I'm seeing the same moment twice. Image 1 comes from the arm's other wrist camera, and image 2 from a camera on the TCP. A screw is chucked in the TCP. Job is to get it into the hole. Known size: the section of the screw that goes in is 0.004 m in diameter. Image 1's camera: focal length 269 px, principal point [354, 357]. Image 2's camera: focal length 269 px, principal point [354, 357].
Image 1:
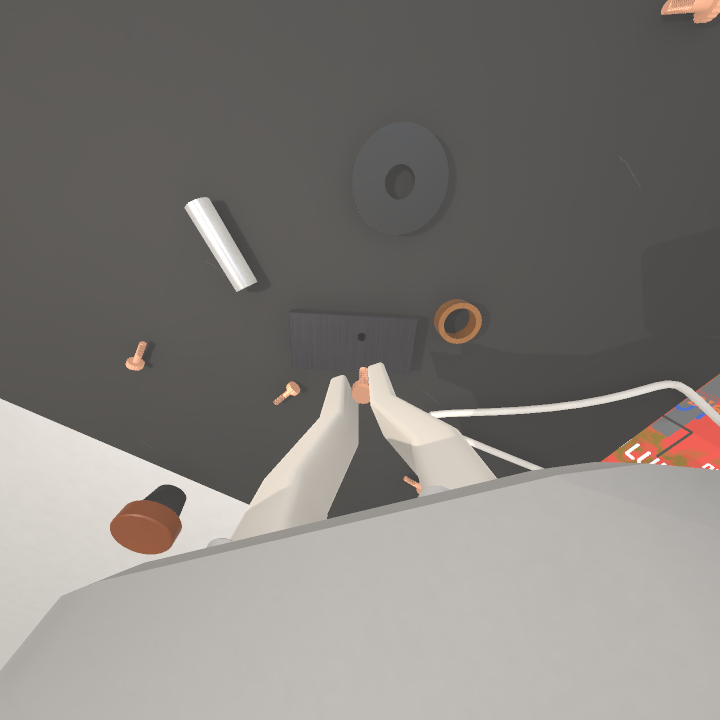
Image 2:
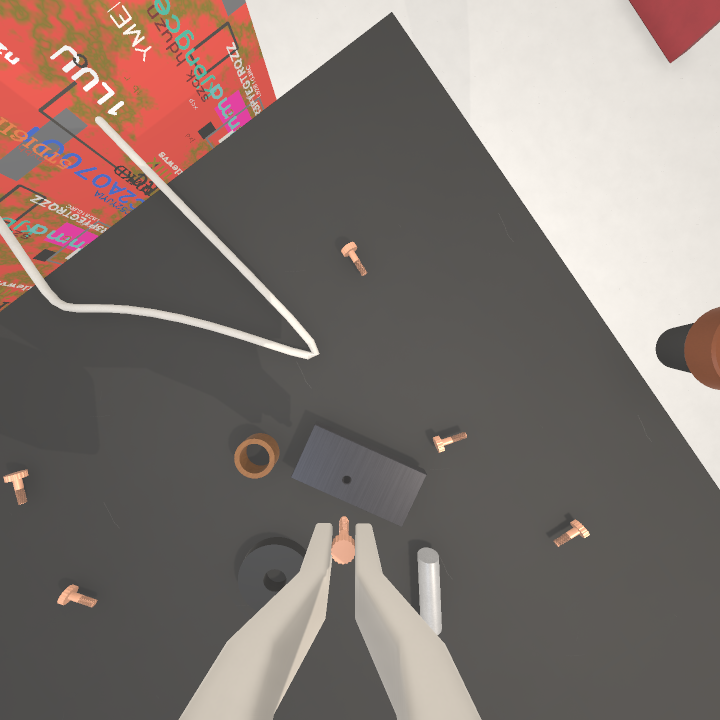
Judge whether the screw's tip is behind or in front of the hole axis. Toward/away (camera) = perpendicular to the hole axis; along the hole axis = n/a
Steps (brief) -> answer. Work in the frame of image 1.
Image 1: leading end at [363, 370], hole at [361, 337]
Image 2: leading end at [344, 520], hole at [346, 480]
Let g be the gap along the axis, d the offset away from image 1's camera, and s the offset to the right in image 1
s ≈ 0.8 mm
In image 1 it looks 15.3 mm out along the axis: 0.33 g + 0.94 d - 0.01 s = 15.3
In image 2 it looks 16.8 mm out along the axis: 0.45 g - 0.85 d - 0.26 s = 16.8
Solving: g = 41.2 mm, d = 1.8 mm
Answer: behind

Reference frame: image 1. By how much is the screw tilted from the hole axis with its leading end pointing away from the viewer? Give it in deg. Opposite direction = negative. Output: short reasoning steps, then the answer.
Leading end at [363, 370]
10 mm back along its center line: [363, 381]
If it were straight, that would be at [363, 380]
The difference has a component of 0.8 px away from the viewer
At about 2.05 px/mm, that's 0.8 / 2.05 = 0.4 mm
Its tail end leans asin(0.4 / 10) = 2° that way, so its leading end points toward the viewer
Answer: -2

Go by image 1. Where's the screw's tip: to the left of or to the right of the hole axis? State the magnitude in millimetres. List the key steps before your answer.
Leading end at [363, 370], hole at [361, 337]
Gap along the axis ≈ 41.0 mm
Pushed straight in, it lands at [363, 340]
Its miss has a component of 1.3 px to the right
Scale that way ≈ 1.67 px/mm
Offset = 1.3 / 1.67 = 0.8 mm
Answer: right, 0.8 mm
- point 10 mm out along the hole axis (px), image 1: [361, 343]
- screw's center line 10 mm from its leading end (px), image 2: [343, 535]
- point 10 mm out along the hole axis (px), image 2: [346, 488]
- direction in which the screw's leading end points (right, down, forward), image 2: [-0.02, -0.01, 1.00]
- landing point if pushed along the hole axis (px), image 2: [346, 476]

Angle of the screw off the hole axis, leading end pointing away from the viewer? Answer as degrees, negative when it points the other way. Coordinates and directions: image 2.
2
